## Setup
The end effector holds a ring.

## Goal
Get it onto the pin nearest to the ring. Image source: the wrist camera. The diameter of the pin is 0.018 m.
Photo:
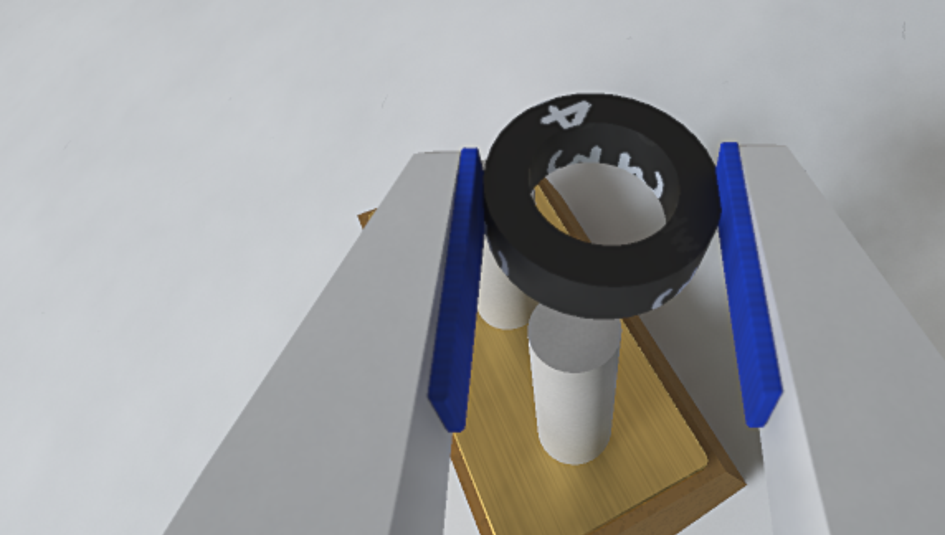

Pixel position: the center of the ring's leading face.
[596, 218]
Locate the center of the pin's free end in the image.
[574, 329]
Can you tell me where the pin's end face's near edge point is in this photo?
[573, 373]
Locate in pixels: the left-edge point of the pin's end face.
[527, 328]
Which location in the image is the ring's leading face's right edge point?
[705, 226]
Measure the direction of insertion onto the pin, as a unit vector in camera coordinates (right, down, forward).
[-0.01, 0.66, 0.75]
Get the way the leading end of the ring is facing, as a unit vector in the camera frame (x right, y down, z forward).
[-0.11, 0.60, 0.79]
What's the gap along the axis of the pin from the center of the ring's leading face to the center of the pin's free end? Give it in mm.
35.4 mm
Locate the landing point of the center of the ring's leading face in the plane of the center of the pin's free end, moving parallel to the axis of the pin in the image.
[591, 331]
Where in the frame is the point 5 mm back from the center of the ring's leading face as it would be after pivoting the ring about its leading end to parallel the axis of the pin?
[597, 197]
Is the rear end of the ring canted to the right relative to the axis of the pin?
Yes
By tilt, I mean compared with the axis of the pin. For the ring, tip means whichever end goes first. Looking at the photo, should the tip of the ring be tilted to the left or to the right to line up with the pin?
To the right.
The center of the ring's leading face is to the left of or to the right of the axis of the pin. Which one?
Right
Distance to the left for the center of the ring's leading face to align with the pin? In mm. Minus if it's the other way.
3.3
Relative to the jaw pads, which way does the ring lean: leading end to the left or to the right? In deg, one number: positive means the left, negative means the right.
8
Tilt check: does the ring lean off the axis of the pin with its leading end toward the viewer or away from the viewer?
Away
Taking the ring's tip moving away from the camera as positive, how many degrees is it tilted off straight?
4°
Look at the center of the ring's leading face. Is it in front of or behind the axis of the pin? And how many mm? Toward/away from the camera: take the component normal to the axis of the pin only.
0.4 mm in front
